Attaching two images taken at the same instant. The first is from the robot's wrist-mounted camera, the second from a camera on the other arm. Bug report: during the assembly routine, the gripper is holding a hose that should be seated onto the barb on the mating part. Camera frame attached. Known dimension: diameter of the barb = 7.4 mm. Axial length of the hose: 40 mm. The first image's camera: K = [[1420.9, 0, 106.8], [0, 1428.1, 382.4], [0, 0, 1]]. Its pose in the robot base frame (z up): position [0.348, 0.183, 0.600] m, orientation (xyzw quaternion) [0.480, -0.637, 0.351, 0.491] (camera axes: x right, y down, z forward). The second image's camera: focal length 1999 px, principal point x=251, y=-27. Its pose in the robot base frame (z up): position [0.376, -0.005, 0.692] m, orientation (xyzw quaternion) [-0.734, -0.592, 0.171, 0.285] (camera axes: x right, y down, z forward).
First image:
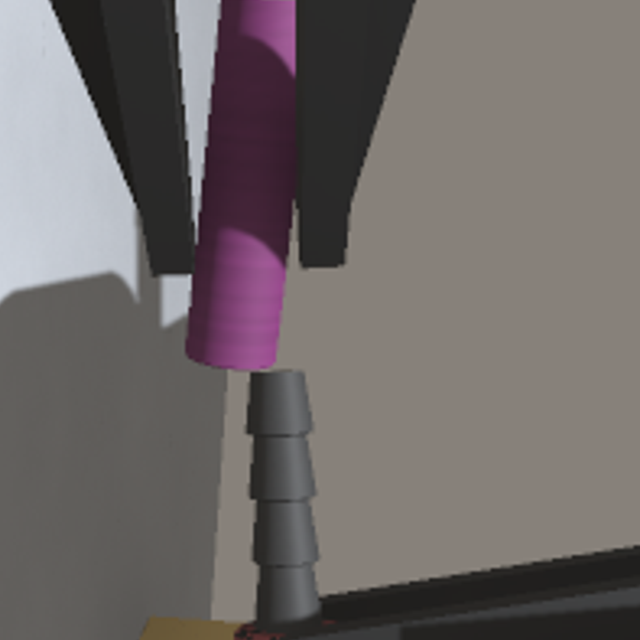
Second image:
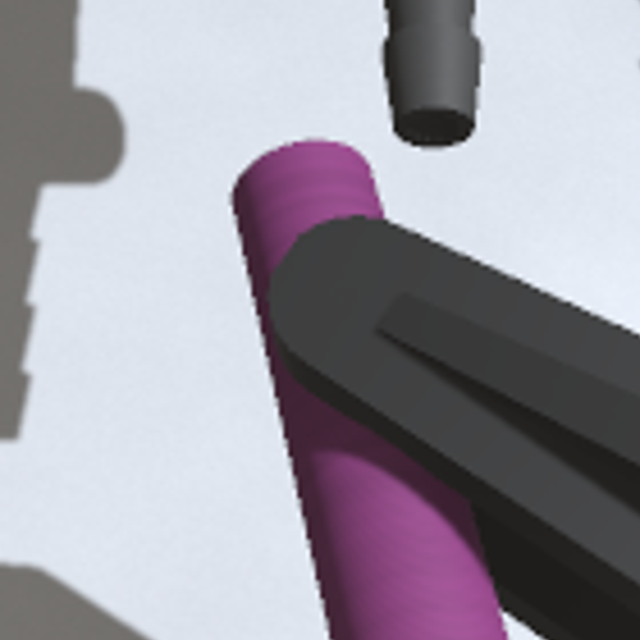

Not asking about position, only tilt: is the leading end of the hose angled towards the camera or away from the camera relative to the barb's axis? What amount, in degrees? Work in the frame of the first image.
13 degrees away
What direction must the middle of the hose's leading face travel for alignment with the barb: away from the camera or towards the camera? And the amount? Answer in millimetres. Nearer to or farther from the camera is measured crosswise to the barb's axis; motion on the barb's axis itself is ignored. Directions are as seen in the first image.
9.8 mm towards
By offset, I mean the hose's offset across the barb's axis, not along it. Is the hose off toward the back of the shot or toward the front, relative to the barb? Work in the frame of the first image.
Toward the back
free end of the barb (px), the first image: x=276, y=371
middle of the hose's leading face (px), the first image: x=229, y=359
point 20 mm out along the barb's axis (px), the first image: x=268, y=185
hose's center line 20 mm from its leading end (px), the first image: x=249, y=184
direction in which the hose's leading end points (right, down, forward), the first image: [-0.09, 0.96, 0.26]
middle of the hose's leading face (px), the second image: x=301, y=184
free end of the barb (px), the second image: x=433, y=128
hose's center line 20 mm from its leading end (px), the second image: x=361, y=416
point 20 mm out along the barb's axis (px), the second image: x=442, y=392
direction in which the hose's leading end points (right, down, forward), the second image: [-0.18, -0.69, 0.70]
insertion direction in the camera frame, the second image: [0.02, -0.82, 0.57]
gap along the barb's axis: 1.5 mm
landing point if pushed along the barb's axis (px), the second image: x=301, y=167
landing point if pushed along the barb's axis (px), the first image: x=230, y=372
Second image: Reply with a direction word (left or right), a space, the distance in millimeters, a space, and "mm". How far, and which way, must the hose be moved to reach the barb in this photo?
right 9.6 mm
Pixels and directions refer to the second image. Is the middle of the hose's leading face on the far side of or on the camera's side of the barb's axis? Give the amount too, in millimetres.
5.5 mm to the far side
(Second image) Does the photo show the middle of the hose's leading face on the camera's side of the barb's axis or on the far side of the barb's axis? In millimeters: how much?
5.5 mm to the far side
